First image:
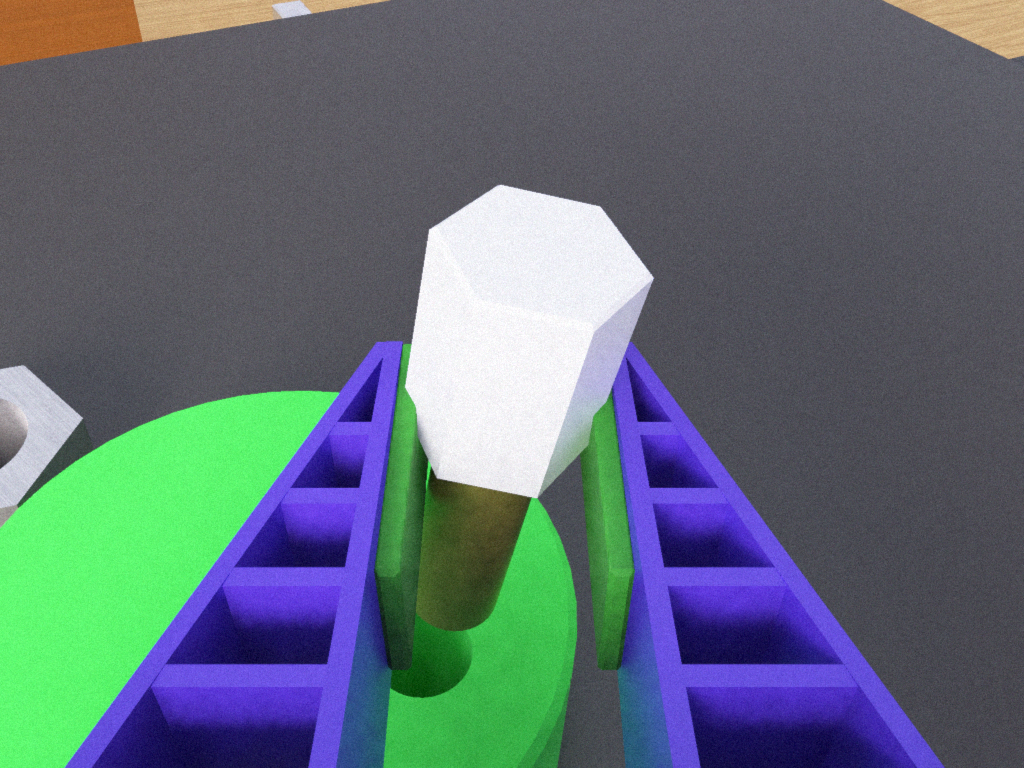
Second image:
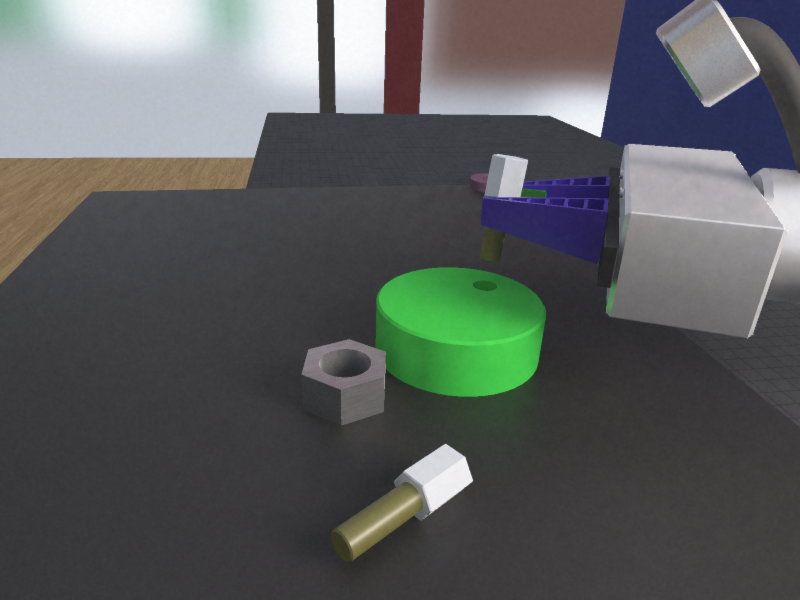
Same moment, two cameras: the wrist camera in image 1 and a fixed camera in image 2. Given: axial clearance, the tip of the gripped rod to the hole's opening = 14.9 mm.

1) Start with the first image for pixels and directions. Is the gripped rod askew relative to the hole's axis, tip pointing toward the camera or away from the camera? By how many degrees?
away, 4.7°
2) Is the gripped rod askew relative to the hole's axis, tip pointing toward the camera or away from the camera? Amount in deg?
away, 4.7°
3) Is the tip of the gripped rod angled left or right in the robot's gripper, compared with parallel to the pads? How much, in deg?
left, 10.3°
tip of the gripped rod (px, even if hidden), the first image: (452, 592)
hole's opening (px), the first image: (423, 652)
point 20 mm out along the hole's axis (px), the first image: (419, 566)
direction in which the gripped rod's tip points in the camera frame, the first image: [-0.18, 0.68, 0.71]
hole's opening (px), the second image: (484, 285)
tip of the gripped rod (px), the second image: (489, 259)
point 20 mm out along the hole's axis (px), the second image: (488, 253)
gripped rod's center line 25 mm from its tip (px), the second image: (498, 216)
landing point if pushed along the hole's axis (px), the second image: (486, 282)
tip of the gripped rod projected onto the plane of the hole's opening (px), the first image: (452, 654)
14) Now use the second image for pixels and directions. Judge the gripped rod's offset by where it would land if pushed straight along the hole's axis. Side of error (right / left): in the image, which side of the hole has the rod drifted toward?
Right
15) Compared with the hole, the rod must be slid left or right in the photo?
Left
